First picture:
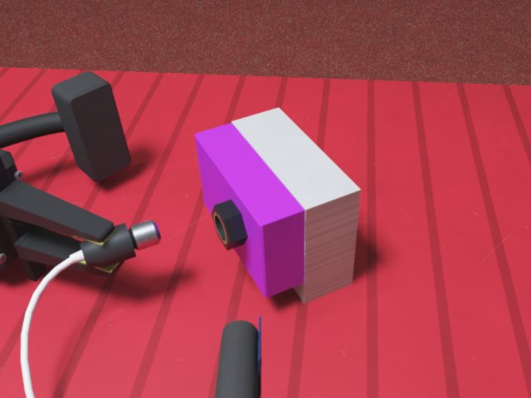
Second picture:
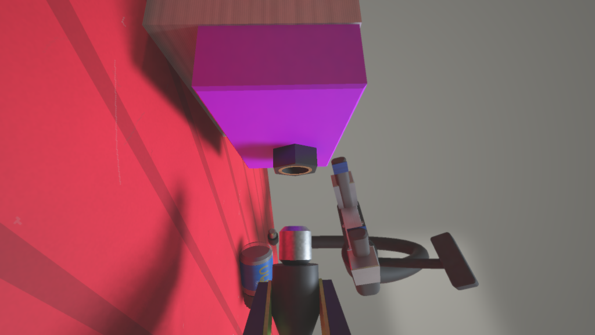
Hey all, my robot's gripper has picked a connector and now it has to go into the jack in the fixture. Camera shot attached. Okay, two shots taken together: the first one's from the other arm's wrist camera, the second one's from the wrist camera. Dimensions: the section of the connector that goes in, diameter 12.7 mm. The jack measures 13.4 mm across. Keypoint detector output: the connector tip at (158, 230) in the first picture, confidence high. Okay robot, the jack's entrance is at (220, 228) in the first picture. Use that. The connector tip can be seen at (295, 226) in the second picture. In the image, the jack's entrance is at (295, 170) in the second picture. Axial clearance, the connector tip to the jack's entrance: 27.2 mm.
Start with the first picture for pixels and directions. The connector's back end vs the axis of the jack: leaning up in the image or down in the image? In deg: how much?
1 degree up
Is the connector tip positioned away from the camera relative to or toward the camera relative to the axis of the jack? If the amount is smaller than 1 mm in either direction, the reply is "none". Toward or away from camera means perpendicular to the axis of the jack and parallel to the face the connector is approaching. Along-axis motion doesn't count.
away
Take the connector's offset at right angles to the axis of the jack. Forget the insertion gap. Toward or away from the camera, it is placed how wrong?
Too far away from the camera
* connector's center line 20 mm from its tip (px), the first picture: (118, 243)
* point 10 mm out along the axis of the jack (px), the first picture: (201, 235)
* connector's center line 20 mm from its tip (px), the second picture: (295, 281)
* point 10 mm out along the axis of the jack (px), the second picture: (295, 190)
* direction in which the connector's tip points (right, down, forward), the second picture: [-0.01, -0.95, 0.32]
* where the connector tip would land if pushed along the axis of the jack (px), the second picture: (293, 162)
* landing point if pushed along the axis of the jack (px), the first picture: (209, 212)
